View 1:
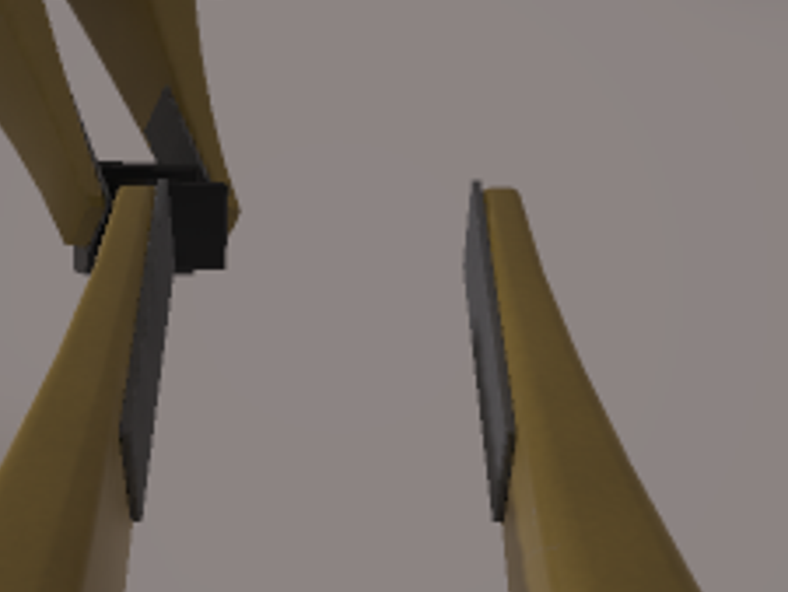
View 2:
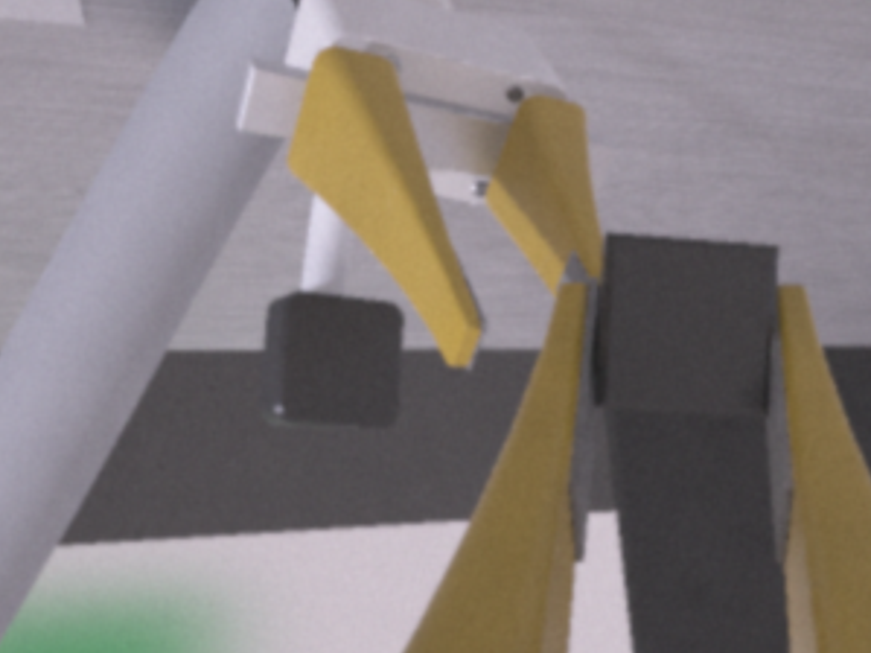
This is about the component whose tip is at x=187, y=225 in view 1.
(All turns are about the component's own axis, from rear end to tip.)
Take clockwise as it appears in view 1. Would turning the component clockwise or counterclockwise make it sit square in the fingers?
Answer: Clockwise

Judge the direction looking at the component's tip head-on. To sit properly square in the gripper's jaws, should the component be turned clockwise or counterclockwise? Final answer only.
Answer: Clockwise

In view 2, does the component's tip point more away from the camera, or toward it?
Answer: Away

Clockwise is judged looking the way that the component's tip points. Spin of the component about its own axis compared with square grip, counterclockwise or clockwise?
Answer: Clockwise

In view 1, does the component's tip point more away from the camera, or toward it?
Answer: Toward
